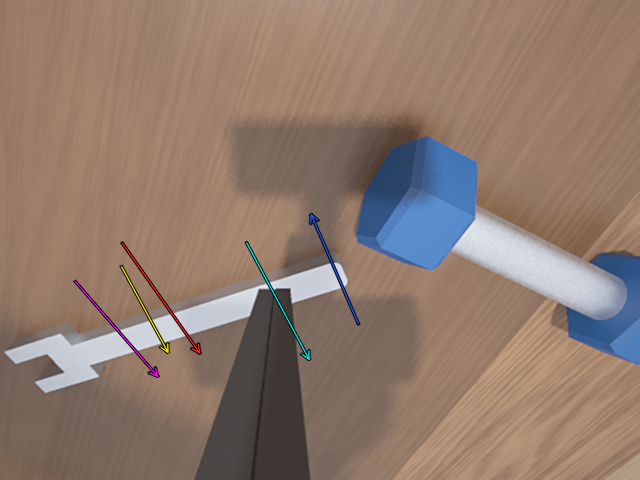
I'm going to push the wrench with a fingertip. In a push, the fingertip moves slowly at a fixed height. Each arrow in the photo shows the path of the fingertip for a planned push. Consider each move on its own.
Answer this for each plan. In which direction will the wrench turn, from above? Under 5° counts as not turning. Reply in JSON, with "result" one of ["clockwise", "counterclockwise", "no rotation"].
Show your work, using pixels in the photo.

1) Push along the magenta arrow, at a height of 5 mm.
Center of mass: (162, 325)
Path: (75, 281) to (157, 376)
Looking along the push, its line passes 25 mm right of the center of mass.
Pushing on the right turns it counterclockwise.
Answer: {"result": "counterclockwise"}

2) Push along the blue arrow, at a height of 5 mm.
Center of mass: (162, 325)
Path: (358, 323) to (311, 214)
Looking along the push, its line passes 105 mm right of the center of mass.
Pushing on the right turns it counterclockwise.
Answer: {"result": "counterclockwise"}

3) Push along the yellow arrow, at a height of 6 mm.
Center of mass: (162, 325)
Path: (121, 266) to (168, 352)
Looking along the push, its line passes 5 mm right of the center of mass.
Pushing on the right turns it counterclockwise.
Answer: {"result": "counterclockwise"}
